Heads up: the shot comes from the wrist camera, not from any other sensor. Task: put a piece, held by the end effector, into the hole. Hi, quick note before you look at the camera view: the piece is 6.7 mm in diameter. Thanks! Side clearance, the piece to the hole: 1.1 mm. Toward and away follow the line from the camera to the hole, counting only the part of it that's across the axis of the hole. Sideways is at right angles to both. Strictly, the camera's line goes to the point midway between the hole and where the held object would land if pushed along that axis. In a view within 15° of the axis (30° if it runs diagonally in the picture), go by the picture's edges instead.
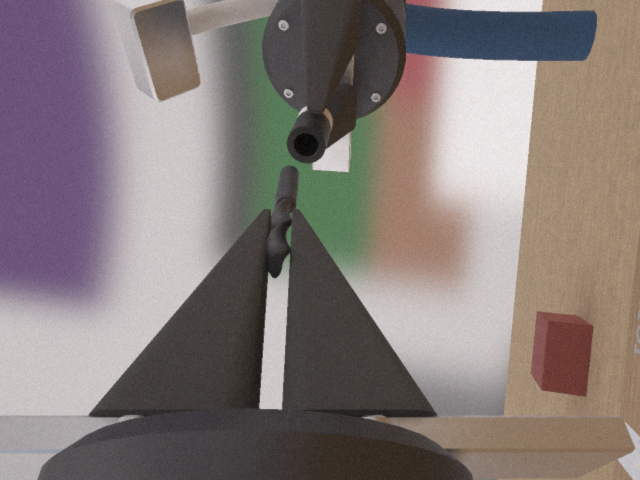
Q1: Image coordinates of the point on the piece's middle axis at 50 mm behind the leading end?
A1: x=280, y=234

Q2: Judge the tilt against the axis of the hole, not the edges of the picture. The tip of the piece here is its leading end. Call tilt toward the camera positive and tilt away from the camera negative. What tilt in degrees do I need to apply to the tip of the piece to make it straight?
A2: +11°

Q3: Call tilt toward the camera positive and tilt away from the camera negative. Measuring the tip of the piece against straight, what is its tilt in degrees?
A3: -11°

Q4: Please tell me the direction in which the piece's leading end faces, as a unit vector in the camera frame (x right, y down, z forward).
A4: [-0.01, -0.45, 0.90]

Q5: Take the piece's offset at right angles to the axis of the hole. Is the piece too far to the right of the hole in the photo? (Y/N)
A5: N

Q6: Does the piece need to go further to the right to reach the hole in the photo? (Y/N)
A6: Y

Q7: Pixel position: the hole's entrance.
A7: x=306, y=145

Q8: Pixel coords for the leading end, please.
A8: x=289, y=173

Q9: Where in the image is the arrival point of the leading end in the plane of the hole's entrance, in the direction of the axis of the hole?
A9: x=294, y=161

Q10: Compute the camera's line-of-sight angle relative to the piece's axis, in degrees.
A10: 18 degrees

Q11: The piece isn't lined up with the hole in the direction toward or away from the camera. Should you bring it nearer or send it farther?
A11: Nearer

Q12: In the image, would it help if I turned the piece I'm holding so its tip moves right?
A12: Yes

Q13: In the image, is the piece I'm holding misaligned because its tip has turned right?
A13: No

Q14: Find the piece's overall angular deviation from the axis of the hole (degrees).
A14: 12 degrees
